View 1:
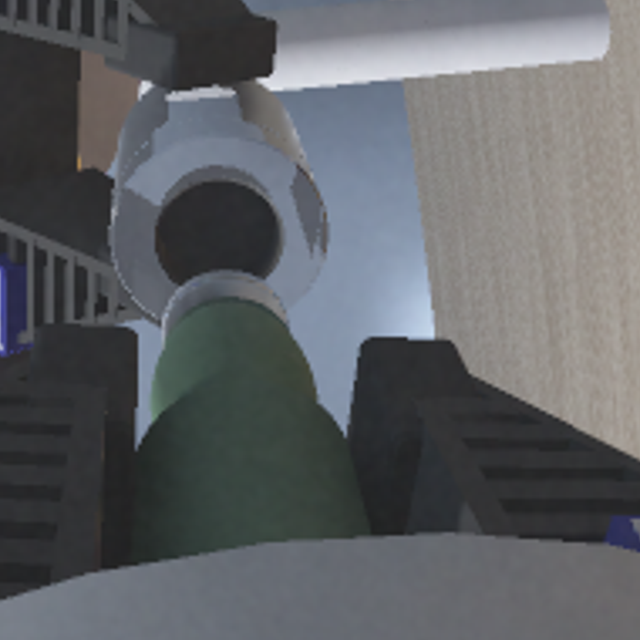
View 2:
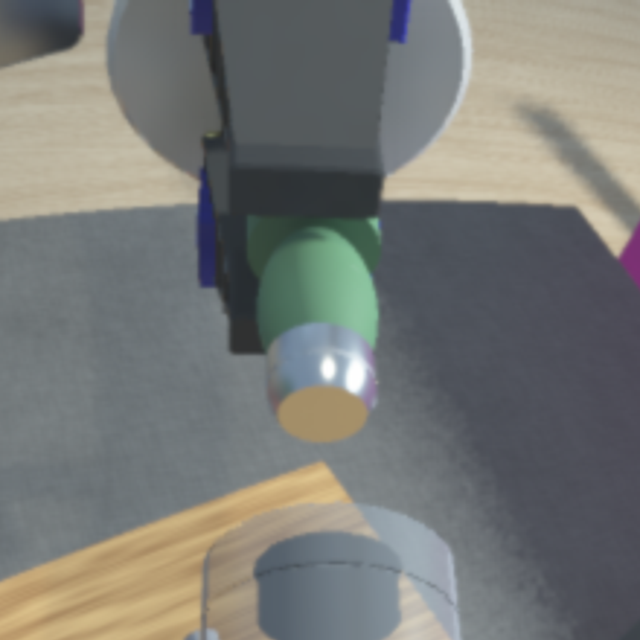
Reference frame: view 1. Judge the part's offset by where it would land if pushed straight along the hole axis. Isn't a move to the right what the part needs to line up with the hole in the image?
Yes
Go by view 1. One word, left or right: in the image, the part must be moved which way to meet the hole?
right
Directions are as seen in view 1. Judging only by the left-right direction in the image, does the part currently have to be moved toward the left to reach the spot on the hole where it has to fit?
No
